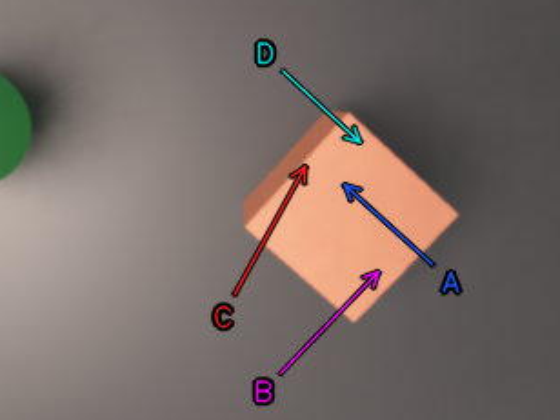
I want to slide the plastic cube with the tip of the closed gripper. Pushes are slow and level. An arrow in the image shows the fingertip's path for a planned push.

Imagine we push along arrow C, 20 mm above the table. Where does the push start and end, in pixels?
From [234, 294] to [305, 167]

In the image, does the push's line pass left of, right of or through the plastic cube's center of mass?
Left of it

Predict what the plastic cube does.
It slides, and turns clockwise by about 45° (seen from above).
